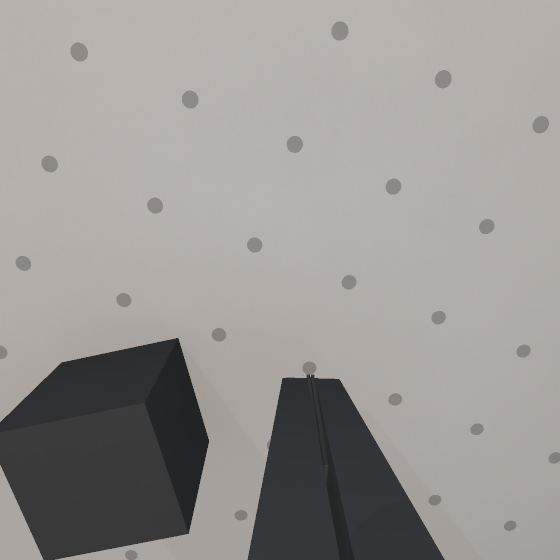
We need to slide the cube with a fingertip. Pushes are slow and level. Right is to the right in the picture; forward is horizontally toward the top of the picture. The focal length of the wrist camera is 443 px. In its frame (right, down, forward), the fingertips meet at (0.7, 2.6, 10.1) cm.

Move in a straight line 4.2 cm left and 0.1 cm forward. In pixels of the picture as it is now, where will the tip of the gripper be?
(124, 391)

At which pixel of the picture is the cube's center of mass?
(118, 438)

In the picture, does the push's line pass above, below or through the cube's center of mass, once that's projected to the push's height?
Above it

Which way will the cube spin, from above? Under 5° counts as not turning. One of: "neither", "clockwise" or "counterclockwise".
counterclockwise
